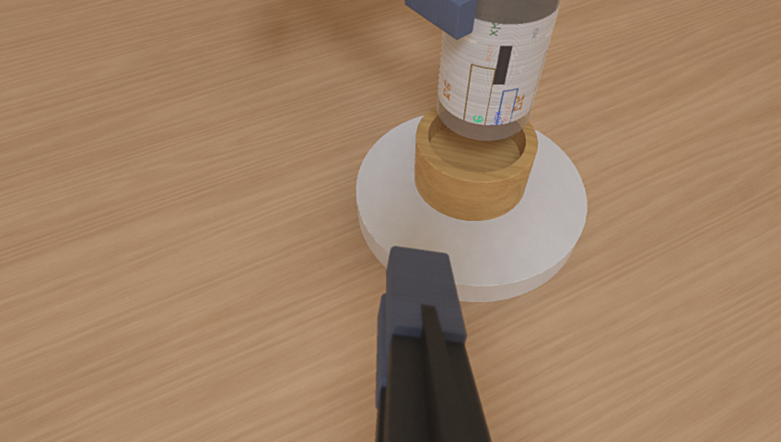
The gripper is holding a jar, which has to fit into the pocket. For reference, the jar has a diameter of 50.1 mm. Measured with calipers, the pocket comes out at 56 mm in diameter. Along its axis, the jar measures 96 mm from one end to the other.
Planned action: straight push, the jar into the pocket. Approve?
Yes. It's lined up and straight, so push it straight in.
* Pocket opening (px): (476, 136)
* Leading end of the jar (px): (482, 111)
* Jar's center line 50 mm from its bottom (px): (496, 28)
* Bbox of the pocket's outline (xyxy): [428, 104, 525, 172]
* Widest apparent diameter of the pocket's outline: 98 px
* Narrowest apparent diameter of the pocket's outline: 67 px
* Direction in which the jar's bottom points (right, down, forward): [0.00, 0.60, 0.80]
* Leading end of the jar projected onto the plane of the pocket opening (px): (477, 136)
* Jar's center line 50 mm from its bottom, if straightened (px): (497, 28)
